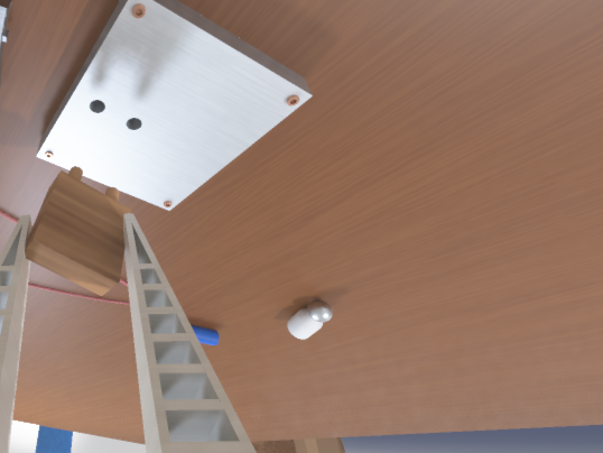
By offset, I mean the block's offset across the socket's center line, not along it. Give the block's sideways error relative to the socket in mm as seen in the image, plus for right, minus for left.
-7.3 mm

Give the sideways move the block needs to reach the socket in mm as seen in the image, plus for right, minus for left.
+7.3 mm

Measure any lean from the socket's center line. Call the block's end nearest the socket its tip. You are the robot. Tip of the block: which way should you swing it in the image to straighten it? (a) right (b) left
b

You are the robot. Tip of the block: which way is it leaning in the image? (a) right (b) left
a

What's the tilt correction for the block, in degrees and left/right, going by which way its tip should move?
6.5° left

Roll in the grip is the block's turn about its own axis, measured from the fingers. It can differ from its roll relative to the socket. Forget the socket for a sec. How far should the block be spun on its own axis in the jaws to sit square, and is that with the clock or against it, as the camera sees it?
29.6 degrees against the clock

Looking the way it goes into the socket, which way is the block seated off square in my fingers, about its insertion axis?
Clockwise

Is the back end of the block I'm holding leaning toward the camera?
Yes.

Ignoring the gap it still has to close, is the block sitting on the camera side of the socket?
No

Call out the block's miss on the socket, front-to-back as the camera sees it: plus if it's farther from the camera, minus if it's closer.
+20.8 mm

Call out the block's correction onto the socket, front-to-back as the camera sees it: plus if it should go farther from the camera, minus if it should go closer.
-20.8 mm
